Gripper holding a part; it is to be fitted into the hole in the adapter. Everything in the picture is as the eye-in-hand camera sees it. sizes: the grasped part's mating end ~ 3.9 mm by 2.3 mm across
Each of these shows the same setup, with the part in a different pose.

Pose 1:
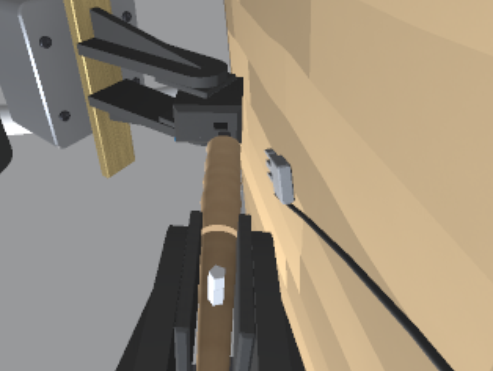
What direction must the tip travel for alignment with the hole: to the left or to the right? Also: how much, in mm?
1.5 mm left
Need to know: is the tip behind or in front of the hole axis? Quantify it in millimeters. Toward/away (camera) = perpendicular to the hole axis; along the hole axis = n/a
1.2 mm in front
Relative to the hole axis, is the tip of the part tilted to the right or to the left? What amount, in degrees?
1° left
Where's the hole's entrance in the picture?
[220, 126]
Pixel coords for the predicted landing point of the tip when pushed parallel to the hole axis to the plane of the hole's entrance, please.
[225, 123]

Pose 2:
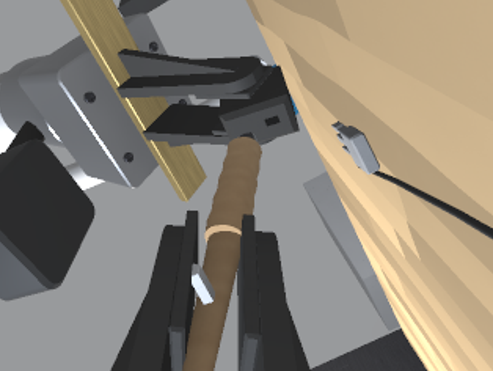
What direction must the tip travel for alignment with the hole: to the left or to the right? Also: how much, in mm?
7.8 mm right
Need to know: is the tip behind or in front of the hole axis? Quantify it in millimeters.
0.1 mm behind
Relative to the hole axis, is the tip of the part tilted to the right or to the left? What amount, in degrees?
8° right
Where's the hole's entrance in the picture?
[272, 121]
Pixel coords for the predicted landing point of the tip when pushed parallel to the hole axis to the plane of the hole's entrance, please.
[247, 123]
